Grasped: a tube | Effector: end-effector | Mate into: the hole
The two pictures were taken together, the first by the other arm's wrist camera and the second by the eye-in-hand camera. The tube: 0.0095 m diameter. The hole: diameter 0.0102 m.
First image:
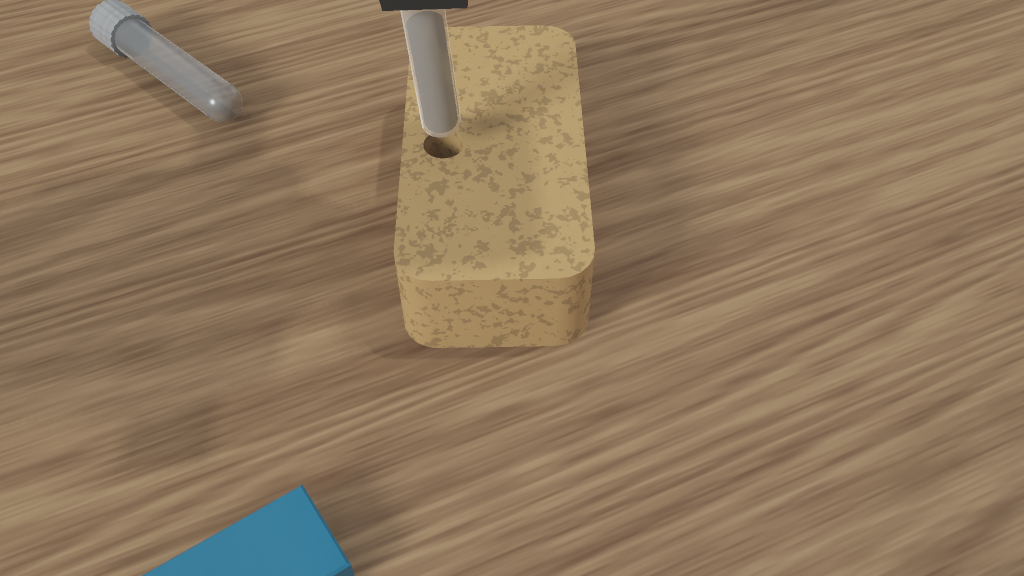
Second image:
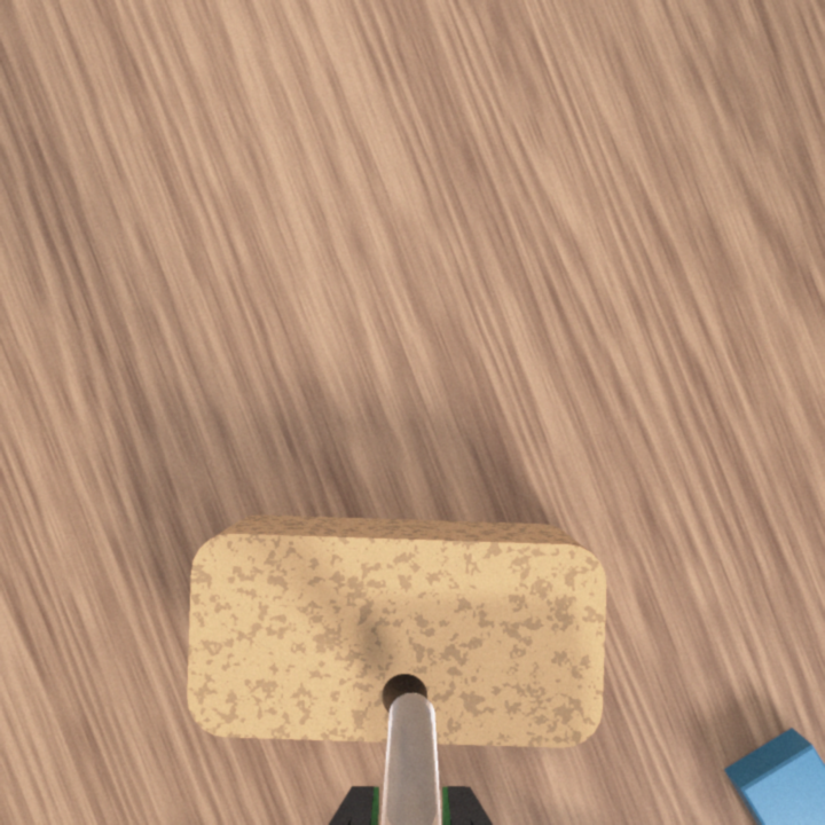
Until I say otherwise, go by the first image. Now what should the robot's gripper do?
Tilt the tube's tail end 3.6 degrees to the right, pivoting on its tip. Move the tube 0.0016 m away from the viewer. Then push it straight in.
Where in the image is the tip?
(442, 125)
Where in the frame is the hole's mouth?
(443, 144)
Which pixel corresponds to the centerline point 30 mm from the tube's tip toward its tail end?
(424, 19)
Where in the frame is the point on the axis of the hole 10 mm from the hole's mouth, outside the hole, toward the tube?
(441, 112)
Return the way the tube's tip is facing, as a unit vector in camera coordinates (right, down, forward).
[0.07, 0.63, 0.77]
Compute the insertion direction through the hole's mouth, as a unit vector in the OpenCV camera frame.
[0.01, 0.63, 0.77]
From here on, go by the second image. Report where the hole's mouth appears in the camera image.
(404, 696)
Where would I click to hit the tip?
(411, 712)
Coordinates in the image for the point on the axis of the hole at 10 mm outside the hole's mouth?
(404, 718)
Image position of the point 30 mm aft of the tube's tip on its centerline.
(411, 813)
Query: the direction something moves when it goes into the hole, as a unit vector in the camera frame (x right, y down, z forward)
[0.00, 0.00, 1.00]
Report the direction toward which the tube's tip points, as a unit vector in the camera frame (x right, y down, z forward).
[0.00, -0.07, 1.00]
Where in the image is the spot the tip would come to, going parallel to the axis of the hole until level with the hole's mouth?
(411, 696)
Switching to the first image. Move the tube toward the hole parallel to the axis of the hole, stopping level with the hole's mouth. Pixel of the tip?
(443, 148)
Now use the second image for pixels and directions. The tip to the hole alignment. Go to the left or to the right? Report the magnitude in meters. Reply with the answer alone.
Left, 0.0016 m
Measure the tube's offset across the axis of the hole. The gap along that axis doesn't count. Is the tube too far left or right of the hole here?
right
